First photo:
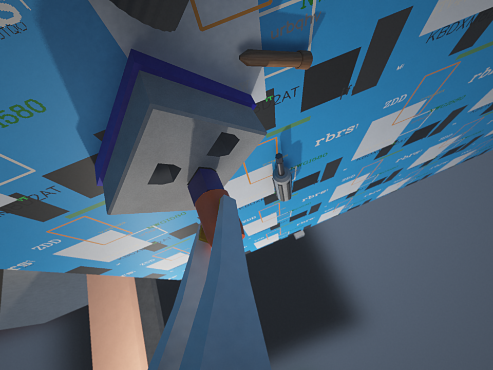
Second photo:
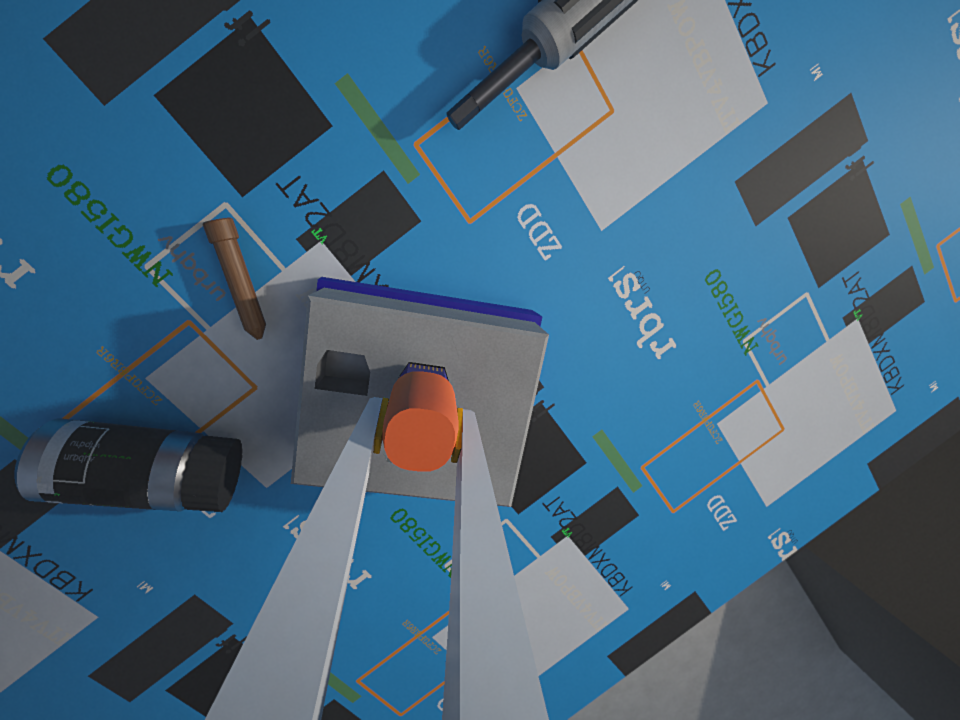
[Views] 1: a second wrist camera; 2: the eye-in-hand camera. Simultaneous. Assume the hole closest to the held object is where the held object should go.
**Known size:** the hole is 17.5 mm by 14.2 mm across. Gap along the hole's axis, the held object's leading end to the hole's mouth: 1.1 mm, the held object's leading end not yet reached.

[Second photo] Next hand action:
It's lined up and straight, so guide it straight in.
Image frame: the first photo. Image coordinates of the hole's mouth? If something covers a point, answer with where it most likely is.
(202, 176)
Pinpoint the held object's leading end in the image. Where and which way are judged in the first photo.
(203, 178)
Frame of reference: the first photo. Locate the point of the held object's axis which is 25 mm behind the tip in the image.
(217, 212)
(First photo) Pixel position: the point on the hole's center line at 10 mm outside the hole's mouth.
(207, 189)
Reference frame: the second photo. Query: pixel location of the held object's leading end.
(423, 385)
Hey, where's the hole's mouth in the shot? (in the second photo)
(423, 383)
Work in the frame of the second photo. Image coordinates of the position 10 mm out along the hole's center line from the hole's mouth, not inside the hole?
(423, 393)
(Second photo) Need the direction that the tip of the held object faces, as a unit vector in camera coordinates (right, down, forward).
[-0.10, -0.25, 0.96]
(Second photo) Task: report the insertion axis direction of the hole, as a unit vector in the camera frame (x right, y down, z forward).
[-0.10, -0.25, 0.96]
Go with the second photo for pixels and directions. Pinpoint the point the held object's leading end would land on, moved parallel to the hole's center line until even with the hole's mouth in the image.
(423, 384)
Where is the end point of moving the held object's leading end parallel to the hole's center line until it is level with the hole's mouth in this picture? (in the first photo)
(202, 176)
